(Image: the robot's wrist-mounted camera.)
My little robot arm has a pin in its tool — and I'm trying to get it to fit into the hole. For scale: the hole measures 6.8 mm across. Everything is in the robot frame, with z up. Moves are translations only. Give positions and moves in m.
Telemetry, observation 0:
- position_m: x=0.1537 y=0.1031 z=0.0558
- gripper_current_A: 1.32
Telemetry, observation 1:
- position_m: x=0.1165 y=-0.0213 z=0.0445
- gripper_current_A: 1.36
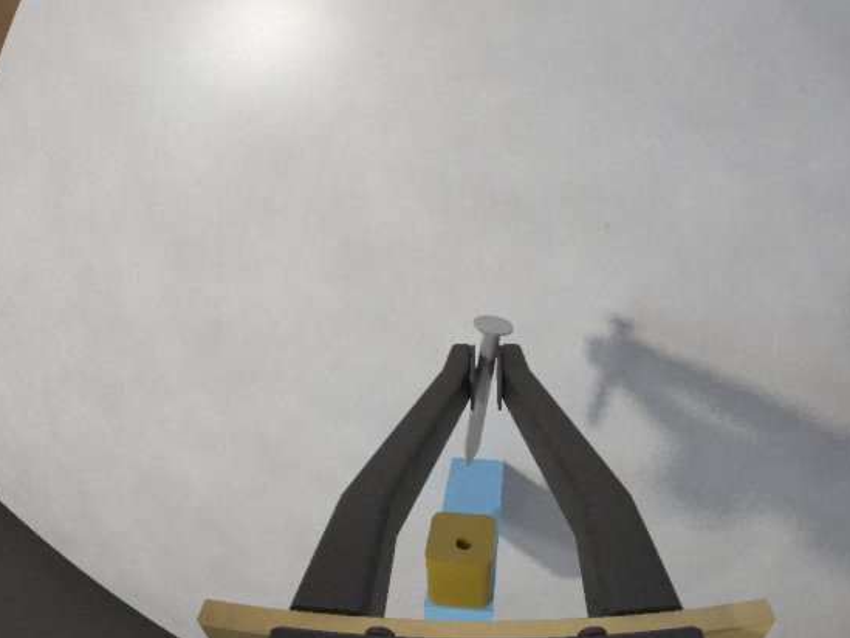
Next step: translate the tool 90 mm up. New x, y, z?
x=0.1165 y=-0.0213 z=0.1345

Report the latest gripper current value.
1.36 A
